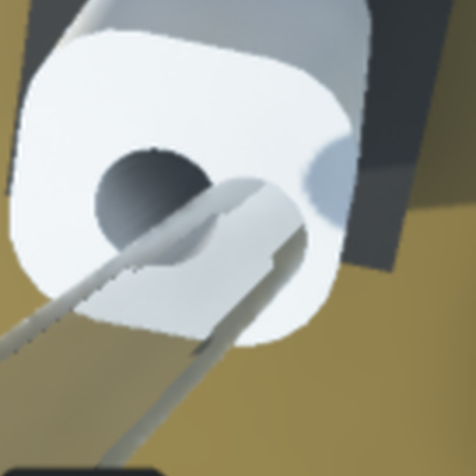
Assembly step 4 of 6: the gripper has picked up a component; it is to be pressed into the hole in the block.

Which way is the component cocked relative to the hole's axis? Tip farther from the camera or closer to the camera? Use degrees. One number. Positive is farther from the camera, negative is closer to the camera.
5.8
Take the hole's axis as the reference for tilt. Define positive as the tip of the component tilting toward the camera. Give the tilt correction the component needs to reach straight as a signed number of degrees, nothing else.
5.8
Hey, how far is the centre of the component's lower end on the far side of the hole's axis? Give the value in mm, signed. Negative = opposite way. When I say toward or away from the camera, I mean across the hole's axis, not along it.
-3.9
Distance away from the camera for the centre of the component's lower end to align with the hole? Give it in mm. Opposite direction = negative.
3.9
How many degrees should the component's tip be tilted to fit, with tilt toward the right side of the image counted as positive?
-10.1°
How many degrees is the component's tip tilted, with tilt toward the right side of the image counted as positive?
10.1°
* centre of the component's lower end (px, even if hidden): (249, 235)
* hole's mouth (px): (157, 208)
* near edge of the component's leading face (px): (267, 185)
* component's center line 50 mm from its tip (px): (120, 350)
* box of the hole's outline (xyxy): [94, 147, 219, 266]
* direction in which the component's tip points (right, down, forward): [0.13, -0.27, 0.95]
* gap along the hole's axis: 9.4 mm
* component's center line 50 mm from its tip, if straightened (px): (200, 434)
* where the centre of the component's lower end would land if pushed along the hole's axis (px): (256, 207)
